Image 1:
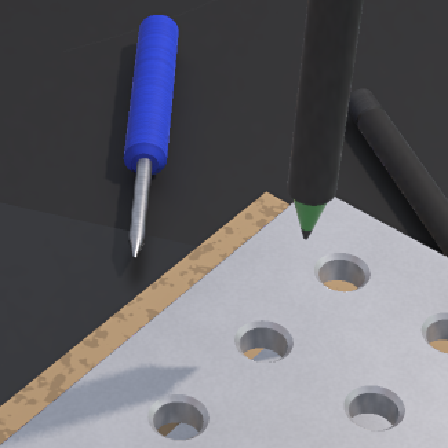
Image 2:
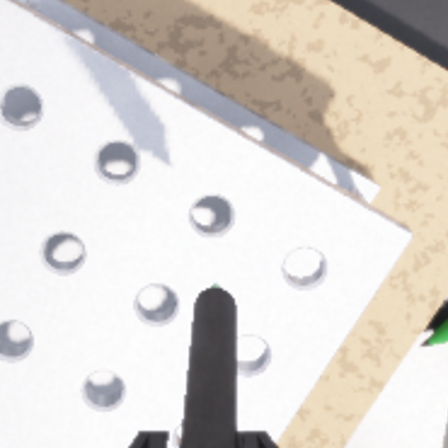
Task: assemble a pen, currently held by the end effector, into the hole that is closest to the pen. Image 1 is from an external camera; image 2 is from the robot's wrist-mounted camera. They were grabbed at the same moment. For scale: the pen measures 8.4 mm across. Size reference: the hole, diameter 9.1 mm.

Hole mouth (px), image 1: [263, 341]
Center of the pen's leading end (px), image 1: [305, 238]
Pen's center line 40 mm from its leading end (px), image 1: [327, 63]
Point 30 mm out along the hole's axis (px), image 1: [275, 223]
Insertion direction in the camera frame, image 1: [-0.01, 0.72, 0.69]
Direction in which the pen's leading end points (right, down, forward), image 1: [-0.01, 0.68, 0.74]
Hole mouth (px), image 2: [212, 216]
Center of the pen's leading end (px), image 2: [216, 283]
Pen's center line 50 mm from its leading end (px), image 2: [210, 405]
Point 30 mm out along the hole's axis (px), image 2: [217, 261]
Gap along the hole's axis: 27.6 mm
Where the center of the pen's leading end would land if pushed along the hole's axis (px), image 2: [211, 239]
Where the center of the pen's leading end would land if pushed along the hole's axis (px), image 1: [293, 346]
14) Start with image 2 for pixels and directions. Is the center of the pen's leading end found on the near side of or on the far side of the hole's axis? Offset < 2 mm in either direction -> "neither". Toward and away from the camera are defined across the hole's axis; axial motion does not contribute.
Far side
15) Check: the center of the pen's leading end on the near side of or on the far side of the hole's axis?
Far side
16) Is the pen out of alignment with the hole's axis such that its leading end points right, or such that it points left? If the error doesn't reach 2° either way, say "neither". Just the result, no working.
Right
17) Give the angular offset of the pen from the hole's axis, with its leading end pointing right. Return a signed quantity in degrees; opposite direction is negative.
3.4
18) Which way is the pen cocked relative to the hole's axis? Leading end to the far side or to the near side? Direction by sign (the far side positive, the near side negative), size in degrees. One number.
-0.1
